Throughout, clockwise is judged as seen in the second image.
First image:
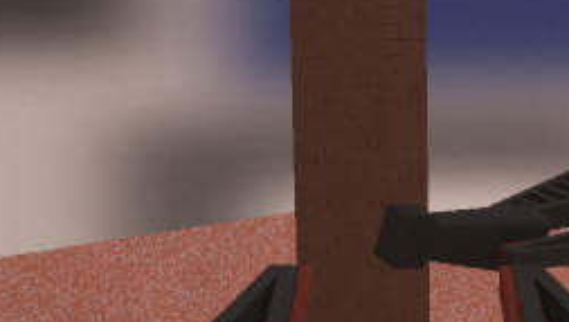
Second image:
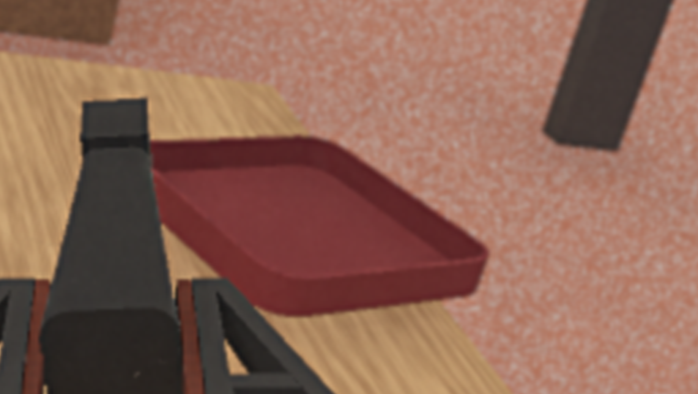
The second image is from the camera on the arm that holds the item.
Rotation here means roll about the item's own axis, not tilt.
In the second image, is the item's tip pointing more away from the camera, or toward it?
Away
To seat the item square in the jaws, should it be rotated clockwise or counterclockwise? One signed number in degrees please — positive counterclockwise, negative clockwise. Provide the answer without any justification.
-4
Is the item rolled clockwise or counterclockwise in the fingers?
Counterclockwise
